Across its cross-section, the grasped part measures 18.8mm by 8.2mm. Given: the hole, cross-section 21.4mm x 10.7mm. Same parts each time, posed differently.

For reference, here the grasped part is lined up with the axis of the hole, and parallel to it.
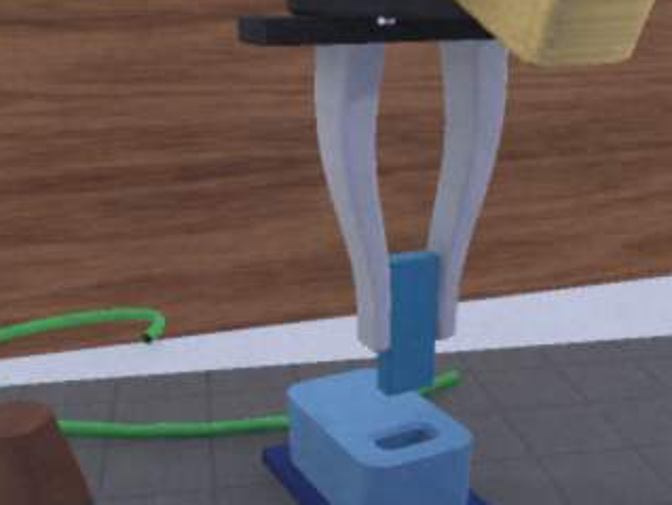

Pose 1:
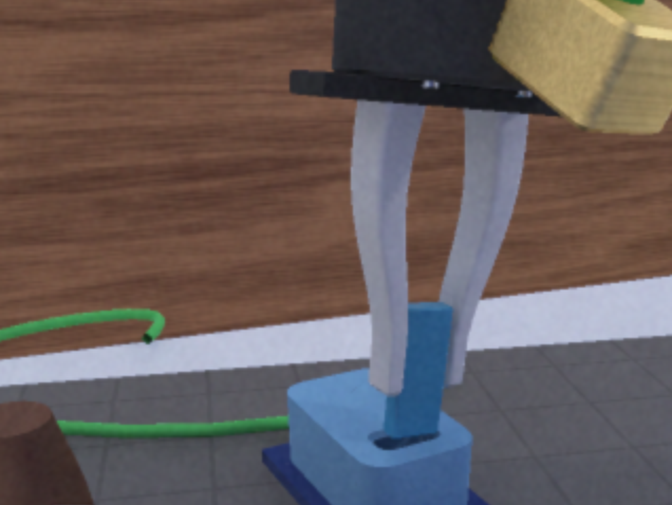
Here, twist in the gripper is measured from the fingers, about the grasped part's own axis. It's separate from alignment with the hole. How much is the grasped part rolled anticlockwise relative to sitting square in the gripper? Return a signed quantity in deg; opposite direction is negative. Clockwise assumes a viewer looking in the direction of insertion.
-6
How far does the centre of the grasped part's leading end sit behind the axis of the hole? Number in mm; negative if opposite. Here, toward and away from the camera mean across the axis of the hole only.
-0.3
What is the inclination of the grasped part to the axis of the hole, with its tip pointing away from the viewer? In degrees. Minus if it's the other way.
-6
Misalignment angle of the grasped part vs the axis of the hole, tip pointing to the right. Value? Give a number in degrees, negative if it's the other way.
-4
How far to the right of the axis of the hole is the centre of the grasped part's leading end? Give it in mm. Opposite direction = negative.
2.1

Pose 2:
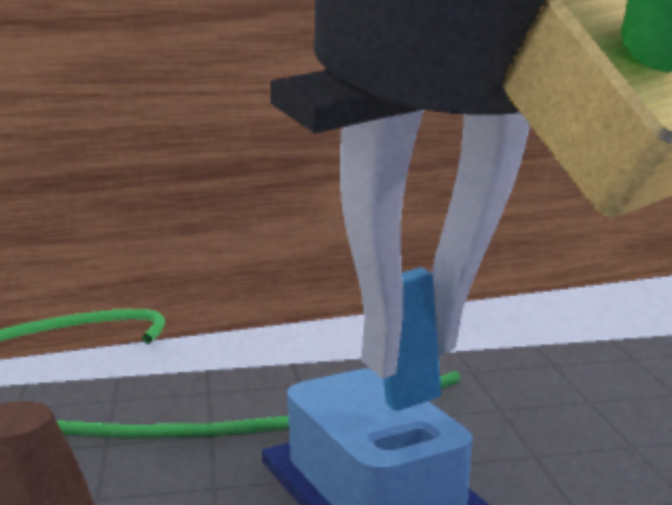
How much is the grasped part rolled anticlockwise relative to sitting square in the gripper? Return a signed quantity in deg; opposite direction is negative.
-12
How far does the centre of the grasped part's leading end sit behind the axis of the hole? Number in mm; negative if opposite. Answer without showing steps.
4.3
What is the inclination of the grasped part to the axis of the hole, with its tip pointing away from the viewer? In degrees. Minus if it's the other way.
4
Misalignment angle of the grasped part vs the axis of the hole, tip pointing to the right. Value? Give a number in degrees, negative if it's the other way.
6
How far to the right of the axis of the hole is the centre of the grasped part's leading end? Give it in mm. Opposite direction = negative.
3.0
